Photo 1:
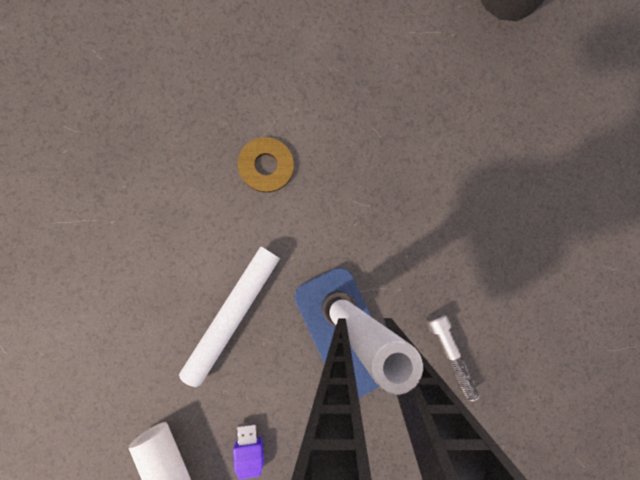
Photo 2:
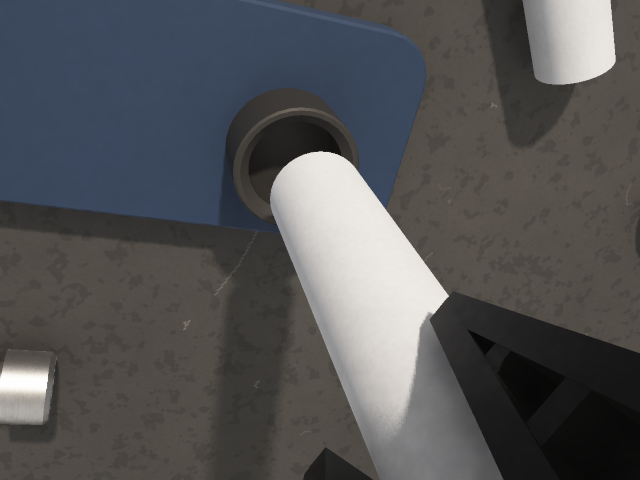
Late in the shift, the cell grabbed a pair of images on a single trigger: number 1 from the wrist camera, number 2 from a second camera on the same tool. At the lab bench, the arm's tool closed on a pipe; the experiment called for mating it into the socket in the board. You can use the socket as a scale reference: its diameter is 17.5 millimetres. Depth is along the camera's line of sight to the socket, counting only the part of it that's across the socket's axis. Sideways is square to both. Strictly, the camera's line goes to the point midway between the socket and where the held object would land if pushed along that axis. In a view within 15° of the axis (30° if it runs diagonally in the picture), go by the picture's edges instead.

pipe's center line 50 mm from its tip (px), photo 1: (360, 330)
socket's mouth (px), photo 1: (340, 309)

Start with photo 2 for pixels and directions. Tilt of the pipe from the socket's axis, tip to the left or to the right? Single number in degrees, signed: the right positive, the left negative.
0
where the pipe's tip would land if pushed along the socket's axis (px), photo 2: (301, 168)
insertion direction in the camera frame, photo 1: [-0.10, 0.07, 0.99]
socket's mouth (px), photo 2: (297, 170)
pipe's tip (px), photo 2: (316, 196)

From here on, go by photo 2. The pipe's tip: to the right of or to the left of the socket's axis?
right
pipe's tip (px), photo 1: (342, 312)
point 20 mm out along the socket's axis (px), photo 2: (324, 220)
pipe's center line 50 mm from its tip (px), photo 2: (428, 397)
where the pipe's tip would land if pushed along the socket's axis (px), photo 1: (339, 309)

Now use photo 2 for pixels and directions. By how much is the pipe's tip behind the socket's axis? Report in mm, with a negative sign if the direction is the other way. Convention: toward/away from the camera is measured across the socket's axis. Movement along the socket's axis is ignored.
-0.1

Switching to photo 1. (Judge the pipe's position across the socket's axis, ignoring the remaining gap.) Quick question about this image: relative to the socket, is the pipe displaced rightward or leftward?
It's displaced leftward.
